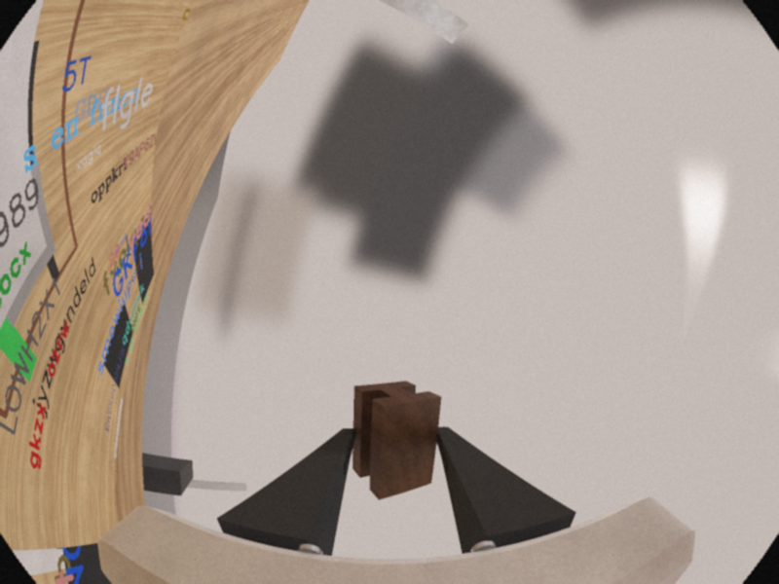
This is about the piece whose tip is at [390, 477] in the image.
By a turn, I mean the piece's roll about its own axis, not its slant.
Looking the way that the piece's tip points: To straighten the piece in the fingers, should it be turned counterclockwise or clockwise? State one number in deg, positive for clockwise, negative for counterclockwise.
30.2
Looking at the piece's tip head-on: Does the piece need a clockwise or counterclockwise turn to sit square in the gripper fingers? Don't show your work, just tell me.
counterclockwise
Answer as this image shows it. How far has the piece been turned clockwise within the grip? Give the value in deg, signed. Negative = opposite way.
-30.2
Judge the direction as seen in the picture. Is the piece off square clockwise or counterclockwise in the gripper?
counterclockwise
